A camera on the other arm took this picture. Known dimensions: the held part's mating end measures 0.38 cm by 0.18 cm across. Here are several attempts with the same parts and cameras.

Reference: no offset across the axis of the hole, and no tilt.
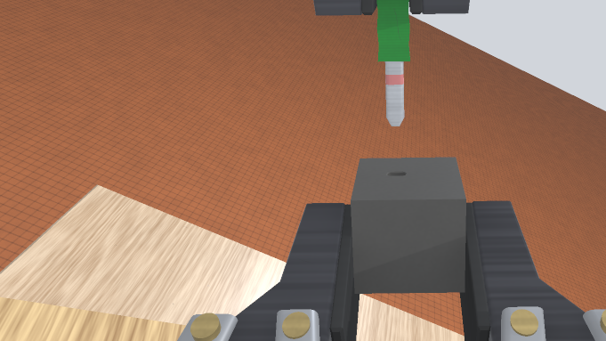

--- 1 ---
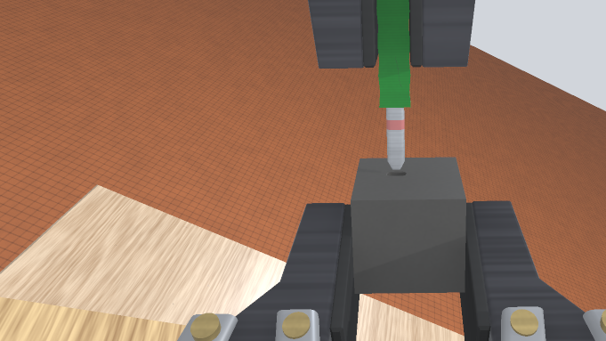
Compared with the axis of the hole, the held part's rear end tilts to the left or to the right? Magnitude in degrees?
0°
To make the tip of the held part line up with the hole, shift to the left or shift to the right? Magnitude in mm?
0.0 mm
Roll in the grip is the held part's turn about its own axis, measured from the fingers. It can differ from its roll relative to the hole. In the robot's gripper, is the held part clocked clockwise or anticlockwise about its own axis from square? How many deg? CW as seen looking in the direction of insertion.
0°
